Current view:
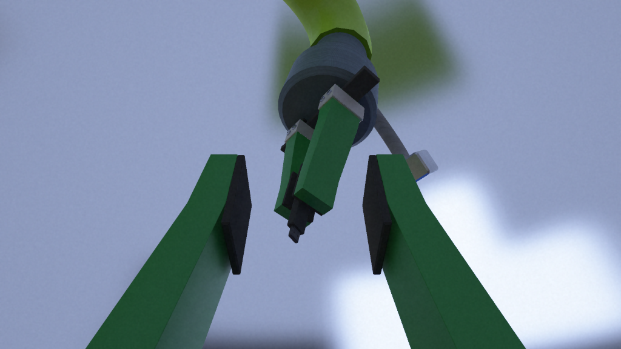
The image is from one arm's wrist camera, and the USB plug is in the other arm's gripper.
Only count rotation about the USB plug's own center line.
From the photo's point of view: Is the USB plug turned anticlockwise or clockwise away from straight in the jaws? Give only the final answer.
Clockwise
